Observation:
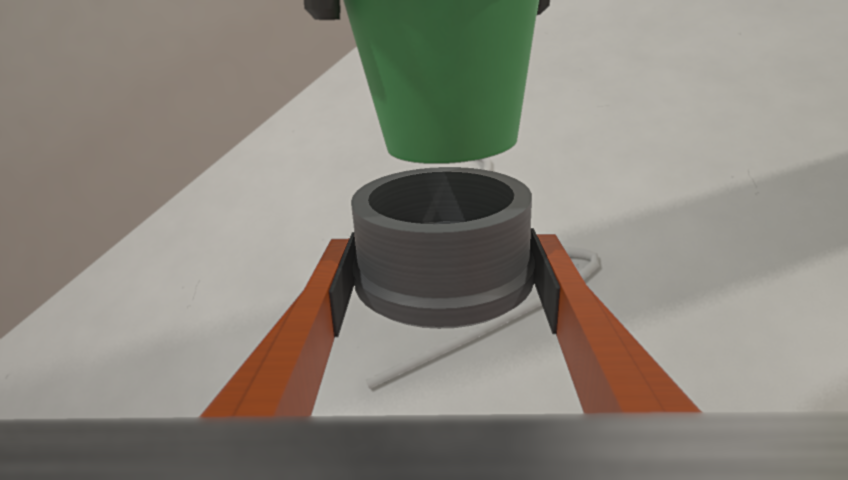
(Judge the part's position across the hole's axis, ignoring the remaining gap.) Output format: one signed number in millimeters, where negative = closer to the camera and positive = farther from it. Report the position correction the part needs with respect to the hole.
-3
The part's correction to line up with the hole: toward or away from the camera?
Toward
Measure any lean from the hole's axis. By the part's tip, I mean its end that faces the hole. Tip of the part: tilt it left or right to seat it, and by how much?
Left by 3°
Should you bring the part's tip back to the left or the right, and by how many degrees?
The left, 3°
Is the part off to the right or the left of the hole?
It's off to the right.
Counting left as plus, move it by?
3 mm
